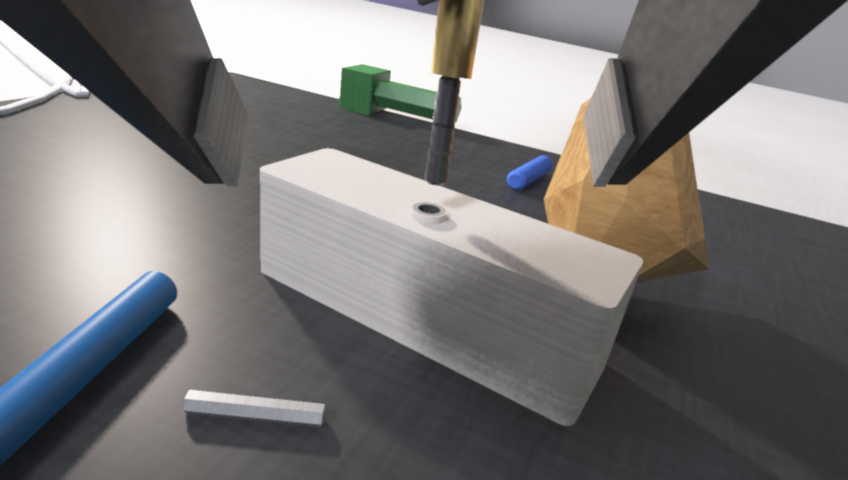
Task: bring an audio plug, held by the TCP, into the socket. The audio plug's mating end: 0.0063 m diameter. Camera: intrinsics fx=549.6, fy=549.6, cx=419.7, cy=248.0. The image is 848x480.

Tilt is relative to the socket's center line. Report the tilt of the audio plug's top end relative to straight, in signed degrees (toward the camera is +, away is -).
-8.2°
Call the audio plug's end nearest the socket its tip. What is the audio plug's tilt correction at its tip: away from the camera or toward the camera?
The tip needs 8.2° away from the camera.
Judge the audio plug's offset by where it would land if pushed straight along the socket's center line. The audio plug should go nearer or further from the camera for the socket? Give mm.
Nearer, 4.0 mm.
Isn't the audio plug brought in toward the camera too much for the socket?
No
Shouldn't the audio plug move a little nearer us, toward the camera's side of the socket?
Yes
